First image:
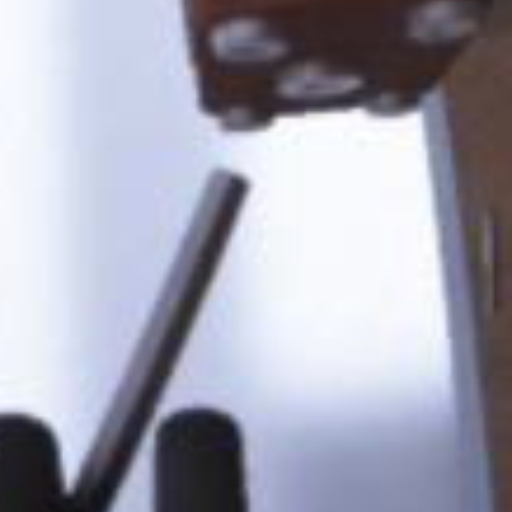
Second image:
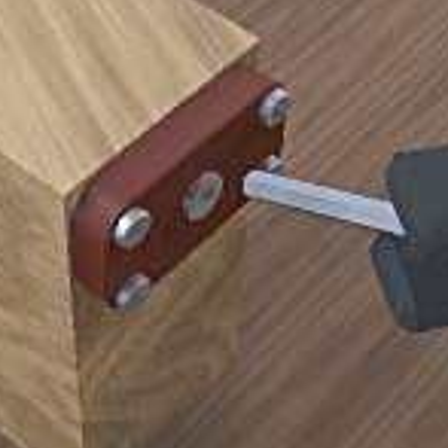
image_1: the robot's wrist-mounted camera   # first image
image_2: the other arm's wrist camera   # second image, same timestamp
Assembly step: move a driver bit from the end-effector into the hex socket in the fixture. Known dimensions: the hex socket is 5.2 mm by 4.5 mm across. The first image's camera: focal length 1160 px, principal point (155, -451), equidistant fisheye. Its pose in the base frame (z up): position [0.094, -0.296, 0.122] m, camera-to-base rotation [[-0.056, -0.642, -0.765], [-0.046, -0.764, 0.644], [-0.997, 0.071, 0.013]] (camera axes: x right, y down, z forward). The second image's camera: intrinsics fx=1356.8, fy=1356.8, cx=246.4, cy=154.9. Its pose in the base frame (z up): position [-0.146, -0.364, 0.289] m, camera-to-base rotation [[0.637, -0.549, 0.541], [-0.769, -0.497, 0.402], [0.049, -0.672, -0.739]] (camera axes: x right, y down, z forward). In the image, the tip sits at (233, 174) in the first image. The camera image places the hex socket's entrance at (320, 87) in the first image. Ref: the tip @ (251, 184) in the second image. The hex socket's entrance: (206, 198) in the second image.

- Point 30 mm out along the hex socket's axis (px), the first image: (347, 364)
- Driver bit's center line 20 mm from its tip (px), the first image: (158, 351)
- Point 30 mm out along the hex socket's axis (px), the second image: (344, 291)
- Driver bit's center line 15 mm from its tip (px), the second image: (319, 201)
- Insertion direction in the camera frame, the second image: [-0.77, -0.50, 0.40]
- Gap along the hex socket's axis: 8.8 mm
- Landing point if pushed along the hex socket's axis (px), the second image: (210, 157)
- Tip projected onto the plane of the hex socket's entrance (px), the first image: (227, 93)
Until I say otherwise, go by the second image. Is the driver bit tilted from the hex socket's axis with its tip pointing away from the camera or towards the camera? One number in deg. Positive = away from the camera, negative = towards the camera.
21
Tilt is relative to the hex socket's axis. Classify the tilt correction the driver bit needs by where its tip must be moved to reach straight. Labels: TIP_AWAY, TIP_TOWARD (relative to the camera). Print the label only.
TIP_TOWARD
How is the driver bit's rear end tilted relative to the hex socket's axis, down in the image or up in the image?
Up
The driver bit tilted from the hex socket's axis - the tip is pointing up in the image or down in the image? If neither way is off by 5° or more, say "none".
Down
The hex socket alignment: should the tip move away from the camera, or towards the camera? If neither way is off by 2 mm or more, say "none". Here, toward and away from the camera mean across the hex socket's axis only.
Away
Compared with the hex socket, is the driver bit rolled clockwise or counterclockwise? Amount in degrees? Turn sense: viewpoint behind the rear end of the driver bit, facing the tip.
0°
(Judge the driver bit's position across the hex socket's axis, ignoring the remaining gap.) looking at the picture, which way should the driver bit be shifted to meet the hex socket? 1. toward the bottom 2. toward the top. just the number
1
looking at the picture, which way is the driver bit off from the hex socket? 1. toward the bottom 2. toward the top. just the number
2
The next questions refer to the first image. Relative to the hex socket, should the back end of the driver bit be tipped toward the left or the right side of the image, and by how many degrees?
Toward the right side, 25 degrees
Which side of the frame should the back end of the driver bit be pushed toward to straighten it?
Right
